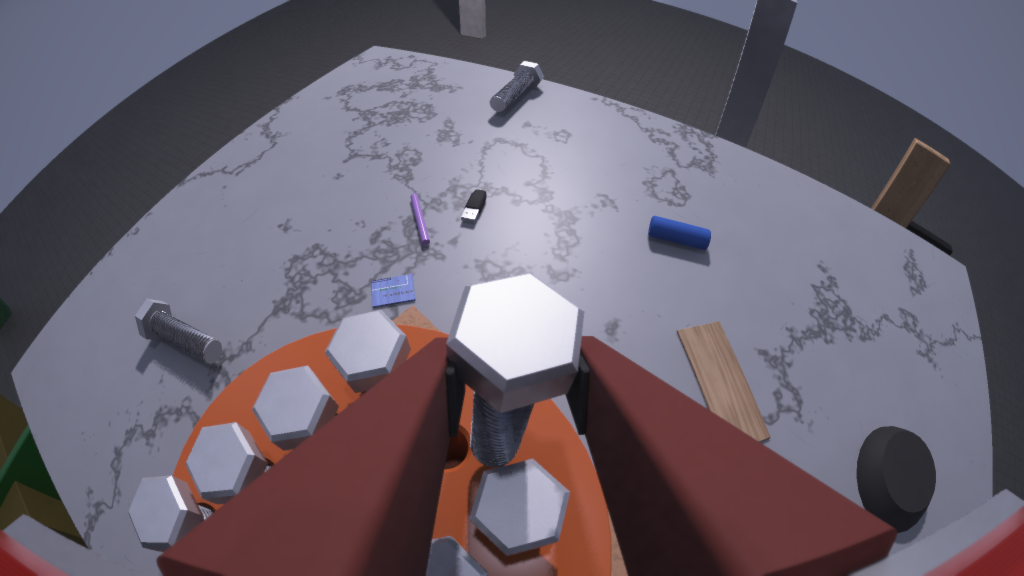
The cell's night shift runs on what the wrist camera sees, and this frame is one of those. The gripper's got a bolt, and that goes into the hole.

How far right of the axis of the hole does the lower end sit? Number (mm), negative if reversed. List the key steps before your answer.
Lower end at (494, 445), hole at (445, 446)
Gap along the axis ≈ 12.0 mm
Pushed straight in, it lands at (494, 453)
Its miss has a component of 46.1 px right
Scale that way ≈ 2.27 px/mm
Offset = 46.1 / 2.27 = 20.3 mm
Final answer: 20.3

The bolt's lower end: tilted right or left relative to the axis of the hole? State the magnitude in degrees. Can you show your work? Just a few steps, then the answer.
Lower end at (494, 445)
50 mm back along its center line: (504, 394)
If it were straight, that would be at (489, 400)
The difference has a component of 16.0 px right
At about 3.19 px/mm, that's 16.0 / 3.19 = 5.0 mm
Its top leans asin(5.0 / 50) = 6° that way, so its lower end points left
Final answer: Left, 6°

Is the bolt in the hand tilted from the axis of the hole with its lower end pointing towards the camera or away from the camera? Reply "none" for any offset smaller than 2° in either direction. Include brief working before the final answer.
Lower end at (494, 445)
50 mm back along its center line: (504, 394)
If it were straight, that would be at (489, 400)
The difference has a component of 2.0 px away from the camera
At about 2.95 px/mm, that's 2.0 / 2.95 = 0.7 mm
Its top leans asin(0.7 / 50) = 1° that way, so its lower end points towards the camera
Final answer: none

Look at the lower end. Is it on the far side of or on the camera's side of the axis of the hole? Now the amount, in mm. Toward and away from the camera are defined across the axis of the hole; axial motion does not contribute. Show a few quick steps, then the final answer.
Lower end at (494, 445), hole at (445, 446)
Gap along the axis ≈ 12.0 mm
Pushed straight in, it lands at (494, 453)
Its miss has a component of 19.6 px towards the camera
Scale that way ≈ 2.16 px/mm
Offset = 19.6 / 2.16 = 9.1 mm
Final answer: Camera's side, 9.1 mm
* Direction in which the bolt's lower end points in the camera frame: [-0.10, 0.63, 0.77]
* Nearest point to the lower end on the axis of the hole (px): (441, 438)
